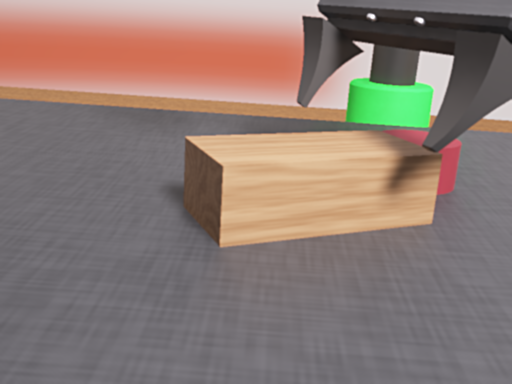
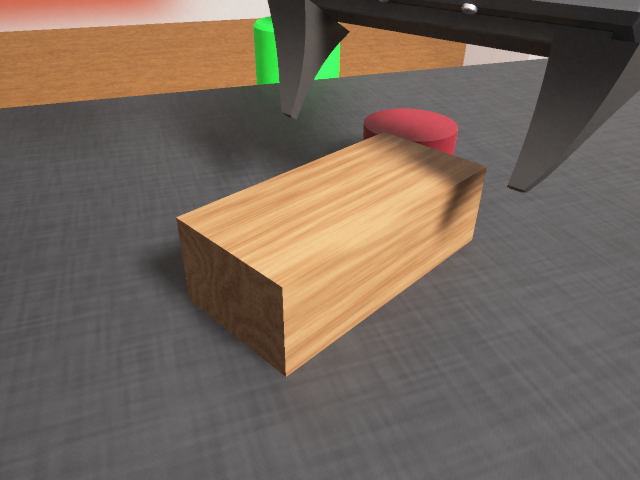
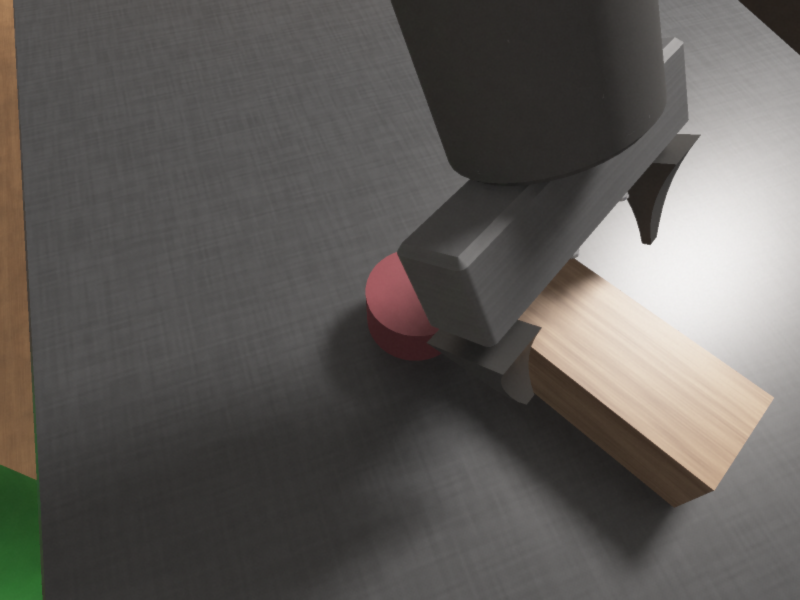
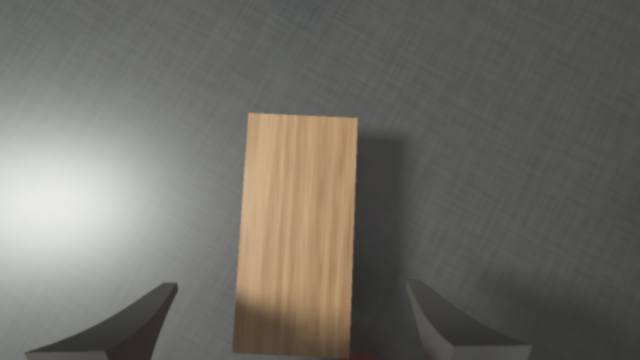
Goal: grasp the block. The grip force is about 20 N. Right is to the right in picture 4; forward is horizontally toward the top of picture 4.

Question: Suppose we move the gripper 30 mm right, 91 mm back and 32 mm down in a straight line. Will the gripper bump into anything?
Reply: No.
